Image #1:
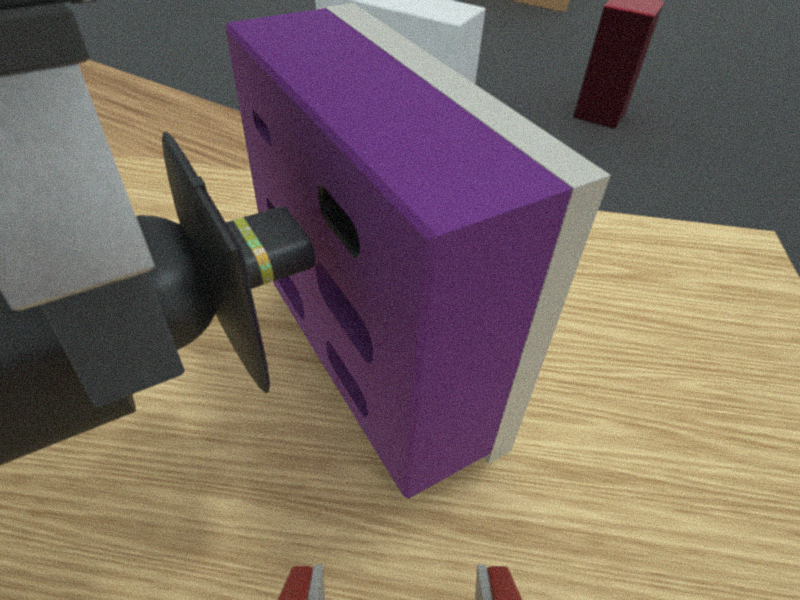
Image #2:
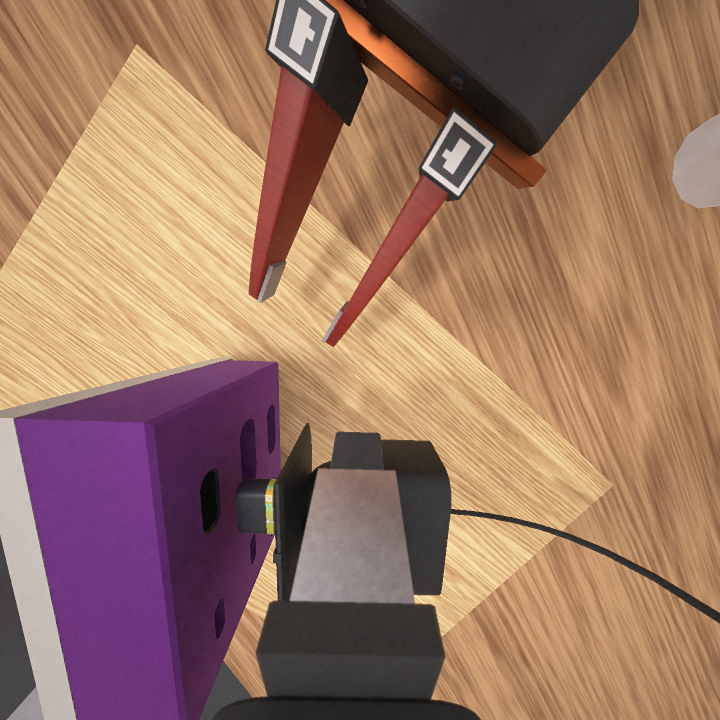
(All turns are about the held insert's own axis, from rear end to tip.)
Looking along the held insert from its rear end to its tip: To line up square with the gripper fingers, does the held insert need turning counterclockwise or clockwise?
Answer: Counterclockwise
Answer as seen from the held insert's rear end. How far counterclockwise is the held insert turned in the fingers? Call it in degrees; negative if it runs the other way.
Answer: -12
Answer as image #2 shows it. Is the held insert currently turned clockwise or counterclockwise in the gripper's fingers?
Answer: Clockwise
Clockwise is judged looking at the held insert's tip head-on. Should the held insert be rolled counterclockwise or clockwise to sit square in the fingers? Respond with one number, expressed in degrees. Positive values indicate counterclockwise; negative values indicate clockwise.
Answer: -12
